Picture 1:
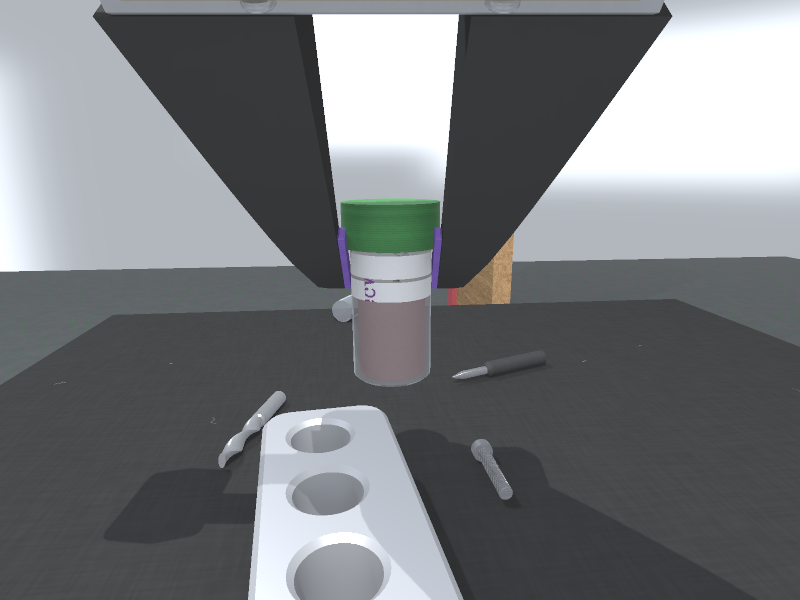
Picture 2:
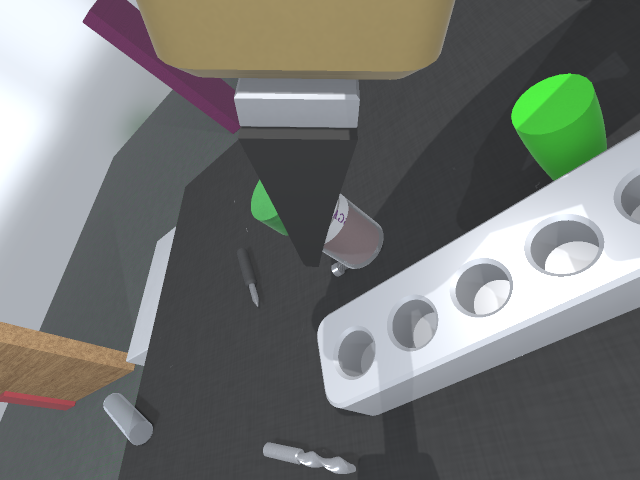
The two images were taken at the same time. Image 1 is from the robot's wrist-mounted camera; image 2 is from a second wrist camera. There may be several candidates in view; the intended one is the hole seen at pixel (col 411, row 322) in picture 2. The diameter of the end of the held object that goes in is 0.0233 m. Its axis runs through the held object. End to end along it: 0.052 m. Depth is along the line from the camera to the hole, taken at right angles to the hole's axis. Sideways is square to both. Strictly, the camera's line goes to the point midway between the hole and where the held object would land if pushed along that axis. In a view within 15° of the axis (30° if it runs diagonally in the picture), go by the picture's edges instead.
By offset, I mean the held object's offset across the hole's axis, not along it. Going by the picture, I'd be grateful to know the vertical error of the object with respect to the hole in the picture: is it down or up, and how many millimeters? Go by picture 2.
Up, 17.9 mm
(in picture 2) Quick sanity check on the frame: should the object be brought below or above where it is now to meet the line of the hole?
Below
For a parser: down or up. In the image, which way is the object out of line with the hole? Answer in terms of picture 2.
up
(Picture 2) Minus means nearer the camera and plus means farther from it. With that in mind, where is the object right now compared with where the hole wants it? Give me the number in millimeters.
+12.7 mm
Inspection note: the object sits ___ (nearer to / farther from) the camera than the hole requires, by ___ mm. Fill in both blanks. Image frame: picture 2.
Farther from, 12.7 mm
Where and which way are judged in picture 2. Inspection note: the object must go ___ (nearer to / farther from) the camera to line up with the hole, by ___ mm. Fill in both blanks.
Nearer to, 12.7 mm
